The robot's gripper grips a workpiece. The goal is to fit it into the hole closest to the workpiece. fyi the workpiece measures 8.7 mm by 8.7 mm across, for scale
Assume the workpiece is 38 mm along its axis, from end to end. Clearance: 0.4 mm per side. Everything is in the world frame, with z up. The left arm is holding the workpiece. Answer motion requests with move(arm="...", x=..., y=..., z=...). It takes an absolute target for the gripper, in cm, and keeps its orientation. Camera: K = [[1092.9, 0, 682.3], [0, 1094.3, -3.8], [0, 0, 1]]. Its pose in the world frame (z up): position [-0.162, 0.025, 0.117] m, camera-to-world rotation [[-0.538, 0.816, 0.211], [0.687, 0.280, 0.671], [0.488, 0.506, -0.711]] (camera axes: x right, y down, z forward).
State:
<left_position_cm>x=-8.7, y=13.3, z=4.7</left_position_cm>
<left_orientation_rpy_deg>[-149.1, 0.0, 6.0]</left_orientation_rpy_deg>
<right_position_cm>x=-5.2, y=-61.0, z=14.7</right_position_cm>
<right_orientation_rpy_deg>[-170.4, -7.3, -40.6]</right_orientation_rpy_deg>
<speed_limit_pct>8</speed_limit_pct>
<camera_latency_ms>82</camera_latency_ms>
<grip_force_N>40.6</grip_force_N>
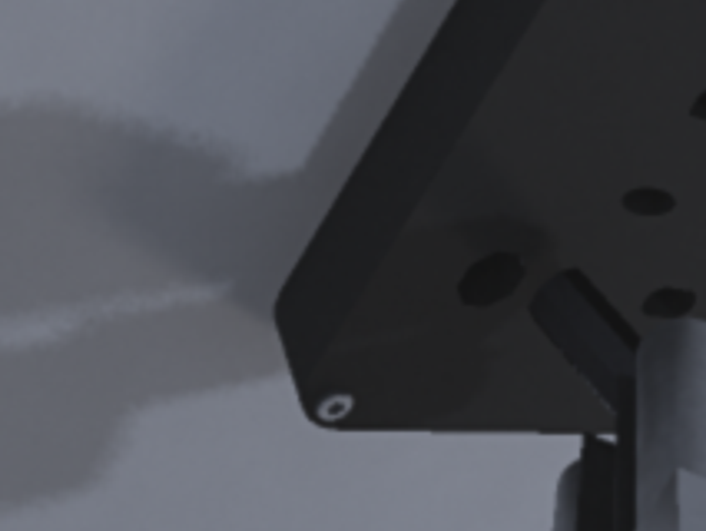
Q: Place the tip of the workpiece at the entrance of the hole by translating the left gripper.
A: move(arm="left", x=-8.4, y=12.6, z=4.2)
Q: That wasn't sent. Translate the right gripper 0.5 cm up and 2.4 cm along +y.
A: move(arm="right", x=-5.2, y=-58.6, z=15.2)
